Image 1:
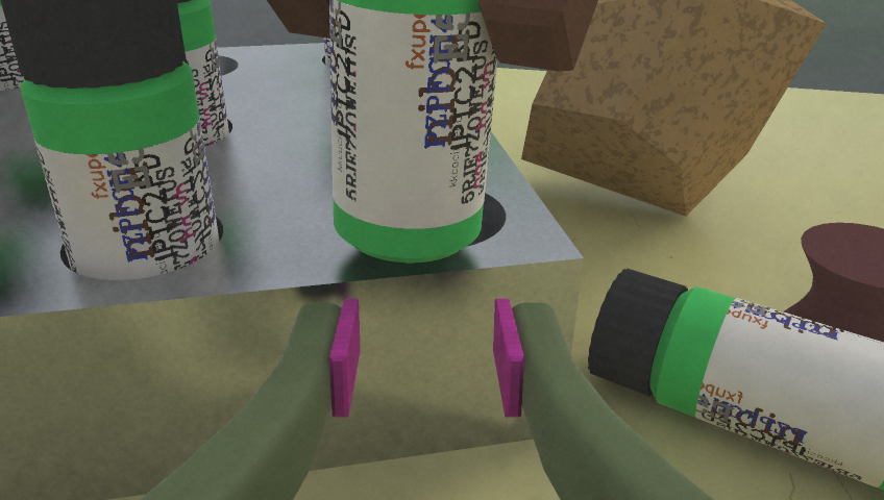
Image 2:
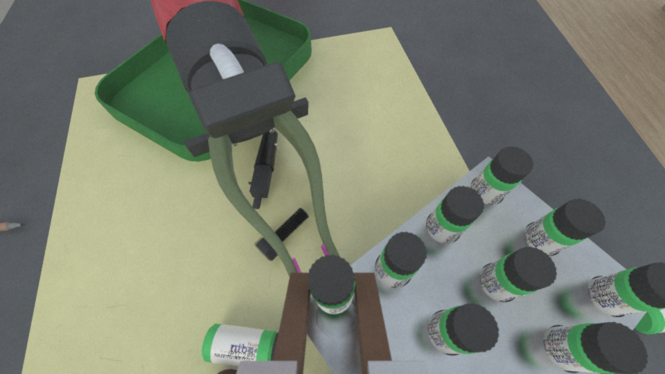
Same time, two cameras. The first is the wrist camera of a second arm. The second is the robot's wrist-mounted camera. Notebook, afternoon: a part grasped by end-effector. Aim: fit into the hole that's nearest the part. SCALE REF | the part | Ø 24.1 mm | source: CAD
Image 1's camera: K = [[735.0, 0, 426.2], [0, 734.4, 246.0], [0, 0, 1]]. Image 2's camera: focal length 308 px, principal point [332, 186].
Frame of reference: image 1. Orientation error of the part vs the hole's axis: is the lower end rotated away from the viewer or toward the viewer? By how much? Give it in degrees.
Toward, 1°
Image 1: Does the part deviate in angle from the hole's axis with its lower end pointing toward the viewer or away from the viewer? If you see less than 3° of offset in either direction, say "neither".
neither
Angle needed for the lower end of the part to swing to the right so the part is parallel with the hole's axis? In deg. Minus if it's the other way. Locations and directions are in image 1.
2
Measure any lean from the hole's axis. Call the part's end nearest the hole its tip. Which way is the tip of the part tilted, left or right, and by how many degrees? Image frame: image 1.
Left, 2 degrees
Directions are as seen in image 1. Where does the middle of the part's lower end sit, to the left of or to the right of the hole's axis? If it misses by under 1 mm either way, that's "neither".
Left
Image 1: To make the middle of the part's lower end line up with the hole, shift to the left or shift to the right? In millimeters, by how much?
Right, 4.6 mm
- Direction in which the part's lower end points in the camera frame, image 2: [0.03, 0.45, 0.89]
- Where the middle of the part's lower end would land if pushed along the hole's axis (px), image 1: [407, 247]
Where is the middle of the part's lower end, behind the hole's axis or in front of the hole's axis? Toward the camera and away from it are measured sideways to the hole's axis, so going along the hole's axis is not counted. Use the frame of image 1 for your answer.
In front
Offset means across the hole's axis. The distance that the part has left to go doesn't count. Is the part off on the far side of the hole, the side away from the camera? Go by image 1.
No
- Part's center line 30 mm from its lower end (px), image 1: [414, 49]
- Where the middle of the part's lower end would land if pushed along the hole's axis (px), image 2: [334, 295]
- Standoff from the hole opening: 3.0 mm
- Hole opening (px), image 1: [433, 213]
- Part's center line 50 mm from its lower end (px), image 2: [331, 281]
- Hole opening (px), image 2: [336, 316]
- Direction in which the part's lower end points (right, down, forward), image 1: [-0.05, 0.87, 0.49]
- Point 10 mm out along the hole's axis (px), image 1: [434, 162]
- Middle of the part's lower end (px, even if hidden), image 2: [334, 294]
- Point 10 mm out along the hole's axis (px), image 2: [336, 314]
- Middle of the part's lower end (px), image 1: [407, 231]
